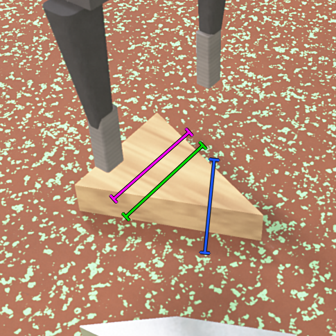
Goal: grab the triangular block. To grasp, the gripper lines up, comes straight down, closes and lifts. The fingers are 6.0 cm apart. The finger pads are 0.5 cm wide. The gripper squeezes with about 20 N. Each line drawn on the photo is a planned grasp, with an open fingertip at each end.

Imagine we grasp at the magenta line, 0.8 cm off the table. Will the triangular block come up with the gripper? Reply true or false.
false
